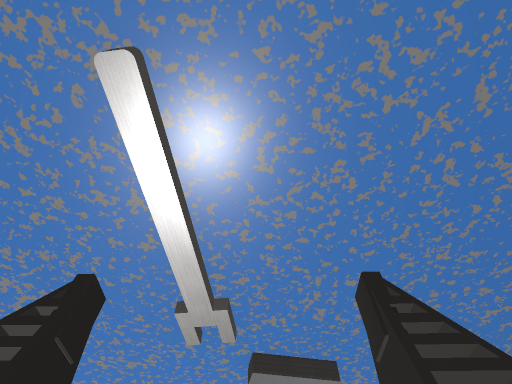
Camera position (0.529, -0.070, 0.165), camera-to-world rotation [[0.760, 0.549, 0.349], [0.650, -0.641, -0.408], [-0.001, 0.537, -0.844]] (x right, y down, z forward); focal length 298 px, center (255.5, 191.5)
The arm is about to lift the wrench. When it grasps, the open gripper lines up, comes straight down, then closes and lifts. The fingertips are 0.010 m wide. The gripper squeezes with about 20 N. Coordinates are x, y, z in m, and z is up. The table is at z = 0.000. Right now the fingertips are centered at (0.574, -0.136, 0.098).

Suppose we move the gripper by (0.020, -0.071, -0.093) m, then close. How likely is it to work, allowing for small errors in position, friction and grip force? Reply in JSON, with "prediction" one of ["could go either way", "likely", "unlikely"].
{"prediction": "likely"}
